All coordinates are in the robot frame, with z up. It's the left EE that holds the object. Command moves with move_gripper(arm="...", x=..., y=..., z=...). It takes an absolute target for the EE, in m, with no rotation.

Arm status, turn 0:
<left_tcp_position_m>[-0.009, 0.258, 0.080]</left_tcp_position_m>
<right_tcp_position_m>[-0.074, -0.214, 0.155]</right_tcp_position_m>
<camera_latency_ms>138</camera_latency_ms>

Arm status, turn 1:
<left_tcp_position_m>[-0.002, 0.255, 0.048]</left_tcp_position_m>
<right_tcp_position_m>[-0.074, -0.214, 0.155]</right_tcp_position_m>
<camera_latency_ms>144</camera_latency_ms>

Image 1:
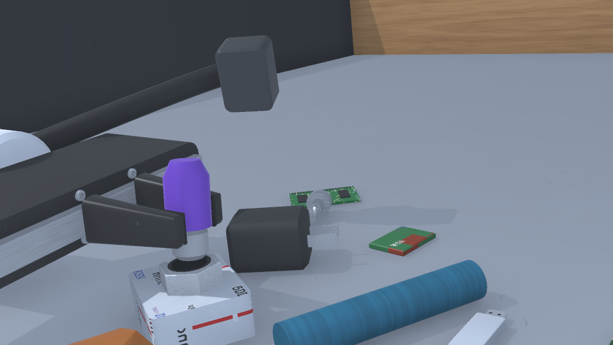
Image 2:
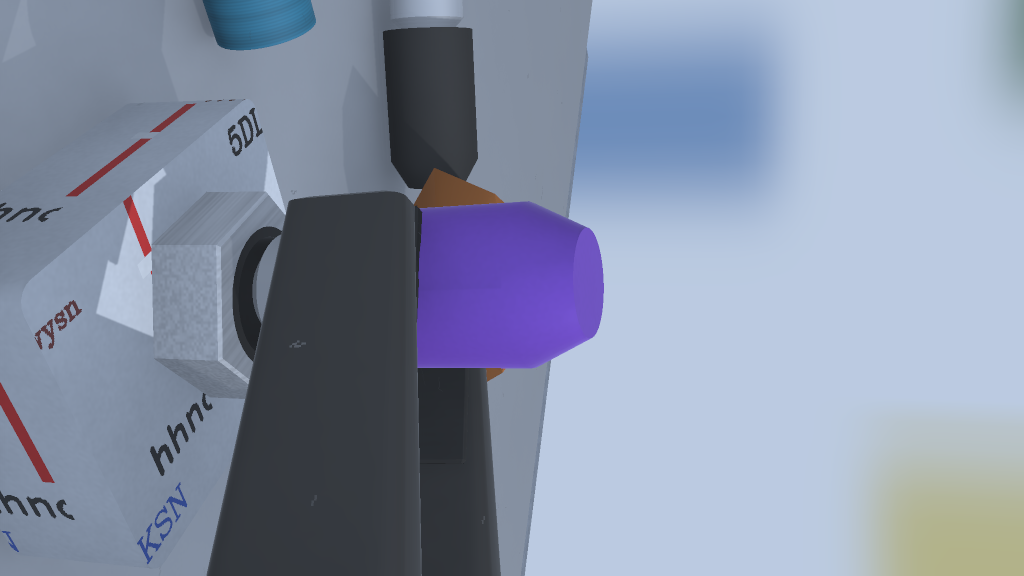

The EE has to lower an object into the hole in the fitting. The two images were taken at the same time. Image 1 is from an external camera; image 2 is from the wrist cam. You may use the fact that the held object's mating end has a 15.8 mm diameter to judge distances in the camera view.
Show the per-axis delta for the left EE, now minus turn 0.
[0.007, -0.003, -0.032]
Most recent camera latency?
144 ms
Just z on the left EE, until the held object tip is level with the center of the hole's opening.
move_gripper(arm="left", x=-0.002, y=0.255, z=0.046)
